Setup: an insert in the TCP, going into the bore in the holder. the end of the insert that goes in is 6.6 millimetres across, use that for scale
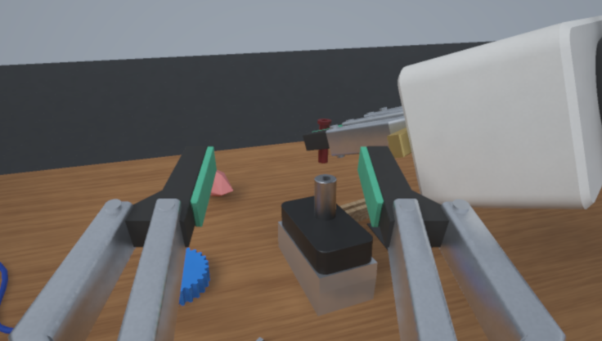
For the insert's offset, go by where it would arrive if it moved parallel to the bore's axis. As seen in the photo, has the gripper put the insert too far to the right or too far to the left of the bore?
It has put it too far to the left.
